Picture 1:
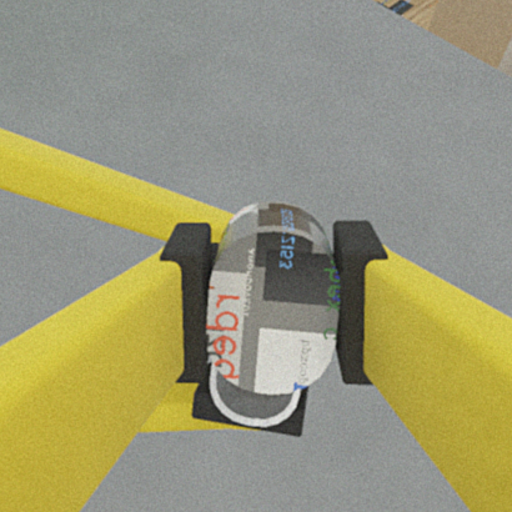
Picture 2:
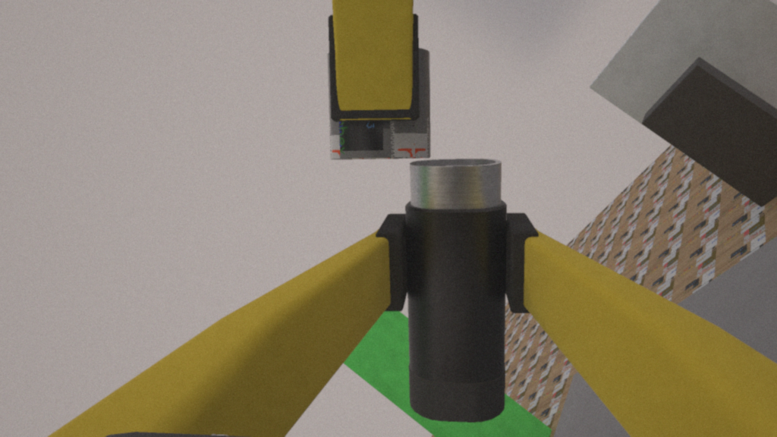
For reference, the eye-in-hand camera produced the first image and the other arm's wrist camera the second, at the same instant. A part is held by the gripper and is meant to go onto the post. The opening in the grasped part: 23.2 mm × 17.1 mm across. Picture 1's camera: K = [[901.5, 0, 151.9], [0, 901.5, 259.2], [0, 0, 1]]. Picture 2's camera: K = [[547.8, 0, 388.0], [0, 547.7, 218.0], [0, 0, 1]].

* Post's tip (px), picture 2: (455, 162)

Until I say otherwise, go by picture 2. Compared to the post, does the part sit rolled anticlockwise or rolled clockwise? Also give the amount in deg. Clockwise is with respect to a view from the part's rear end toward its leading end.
2° anticlockwise
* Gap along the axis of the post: 1 mm

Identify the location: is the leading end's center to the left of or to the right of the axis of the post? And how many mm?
19 mm left

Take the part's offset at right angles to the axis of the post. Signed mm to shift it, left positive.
-19 mm
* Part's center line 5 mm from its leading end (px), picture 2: (380, 139)
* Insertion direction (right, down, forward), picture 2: [0.03, 0.98, 0.21]

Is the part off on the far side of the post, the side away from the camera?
Yes

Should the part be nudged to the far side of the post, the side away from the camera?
No
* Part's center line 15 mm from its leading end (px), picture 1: (272, 294)

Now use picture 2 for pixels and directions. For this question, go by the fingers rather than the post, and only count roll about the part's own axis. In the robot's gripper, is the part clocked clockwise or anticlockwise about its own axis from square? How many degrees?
5° clockwise
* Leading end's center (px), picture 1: (272, 271)
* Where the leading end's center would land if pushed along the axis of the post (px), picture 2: (380, 163)
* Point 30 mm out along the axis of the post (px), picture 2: (454, 36)
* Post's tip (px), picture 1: (256, 368)
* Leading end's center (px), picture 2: (380, 158)

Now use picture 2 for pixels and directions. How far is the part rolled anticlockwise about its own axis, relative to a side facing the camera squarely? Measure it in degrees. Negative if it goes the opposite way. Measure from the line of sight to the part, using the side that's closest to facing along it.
-6
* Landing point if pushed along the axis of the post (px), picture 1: (272, 270)
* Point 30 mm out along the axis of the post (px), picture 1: (233, 433)
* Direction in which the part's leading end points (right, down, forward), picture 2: [0.02, 0.99, 0.11]

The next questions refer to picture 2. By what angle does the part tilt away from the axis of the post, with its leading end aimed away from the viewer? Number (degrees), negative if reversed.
-6

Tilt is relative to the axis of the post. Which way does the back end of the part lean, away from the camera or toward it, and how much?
Away from the camera, 6 degrees.
